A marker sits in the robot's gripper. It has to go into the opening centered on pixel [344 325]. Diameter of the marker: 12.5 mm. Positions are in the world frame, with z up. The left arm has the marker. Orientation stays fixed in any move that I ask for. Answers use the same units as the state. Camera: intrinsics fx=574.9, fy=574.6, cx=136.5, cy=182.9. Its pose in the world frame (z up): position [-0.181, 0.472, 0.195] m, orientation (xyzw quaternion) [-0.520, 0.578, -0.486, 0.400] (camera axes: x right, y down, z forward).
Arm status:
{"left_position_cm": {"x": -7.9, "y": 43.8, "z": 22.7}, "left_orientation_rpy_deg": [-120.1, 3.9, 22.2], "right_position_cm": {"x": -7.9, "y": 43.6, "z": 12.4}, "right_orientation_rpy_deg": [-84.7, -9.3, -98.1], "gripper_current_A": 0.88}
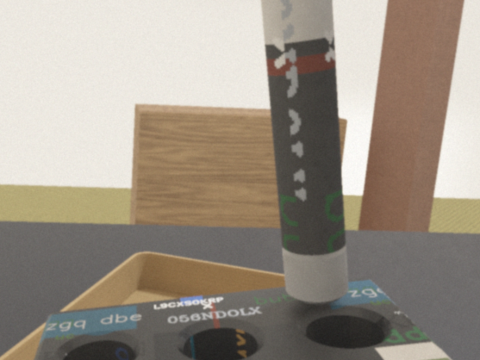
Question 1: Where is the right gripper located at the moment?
{"x": -7.9, "y": 43.6, "z": 12.4}
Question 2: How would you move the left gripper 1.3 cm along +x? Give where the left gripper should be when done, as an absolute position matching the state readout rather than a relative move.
{"x": -6.6, "y": 43.8, "z": 22.7}
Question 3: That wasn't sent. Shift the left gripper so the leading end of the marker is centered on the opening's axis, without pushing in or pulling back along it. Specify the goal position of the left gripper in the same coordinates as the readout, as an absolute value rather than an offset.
{"x": -9.0, "y": 43.8, "z": 22.7}
